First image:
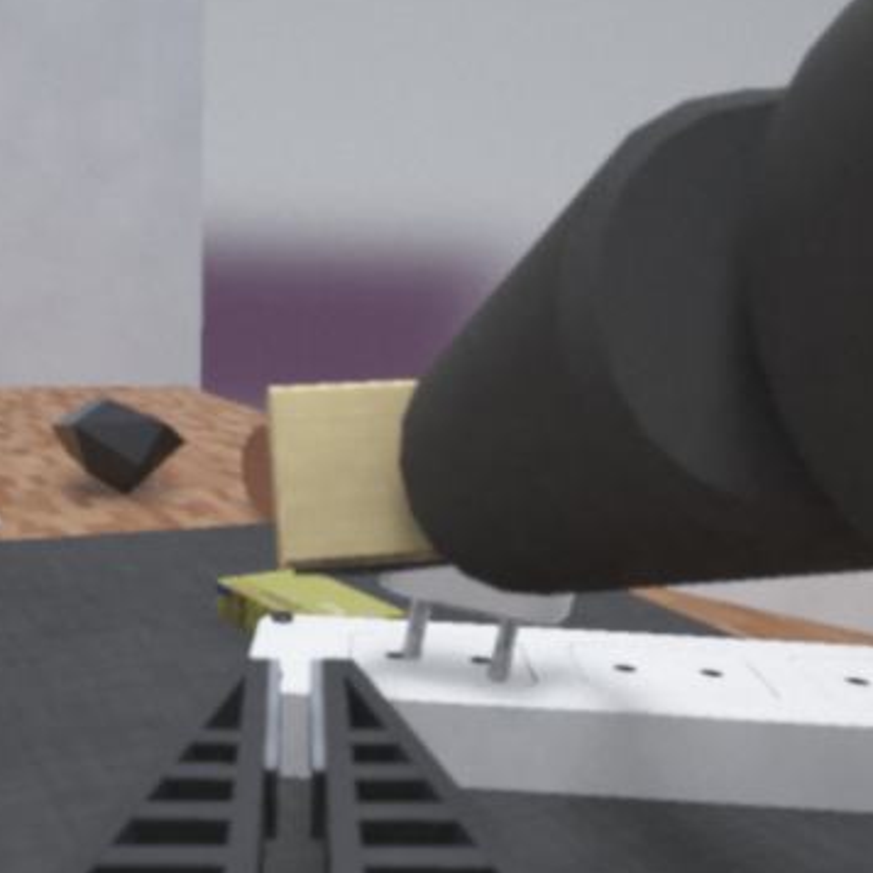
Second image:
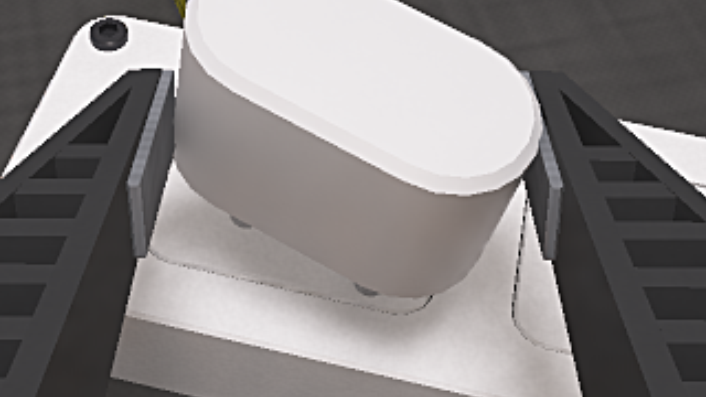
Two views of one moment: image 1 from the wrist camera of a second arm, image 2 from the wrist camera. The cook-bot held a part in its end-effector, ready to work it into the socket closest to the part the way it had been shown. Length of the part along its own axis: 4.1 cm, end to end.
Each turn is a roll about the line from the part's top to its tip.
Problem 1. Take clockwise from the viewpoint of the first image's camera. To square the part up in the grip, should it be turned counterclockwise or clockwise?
counterclockwise
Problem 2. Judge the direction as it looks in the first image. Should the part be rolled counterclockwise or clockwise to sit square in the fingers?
counterclockwise
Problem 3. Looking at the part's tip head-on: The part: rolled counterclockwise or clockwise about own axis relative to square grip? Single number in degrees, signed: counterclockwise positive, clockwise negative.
26
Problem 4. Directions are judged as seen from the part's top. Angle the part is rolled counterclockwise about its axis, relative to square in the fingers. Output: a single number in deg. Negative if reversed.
-26
